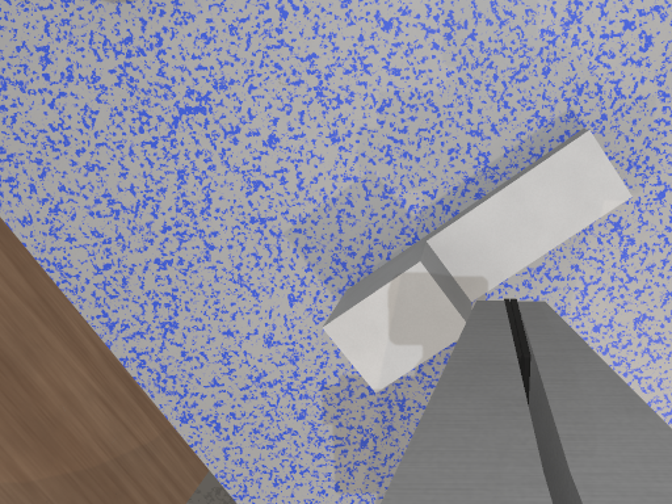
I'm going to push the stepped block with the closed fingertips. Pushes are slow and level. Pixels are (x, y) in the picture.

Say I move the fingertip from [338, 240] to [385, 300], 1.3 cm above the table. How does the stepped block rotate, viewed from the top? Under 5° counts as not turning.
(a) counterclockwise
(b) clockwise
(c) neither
a
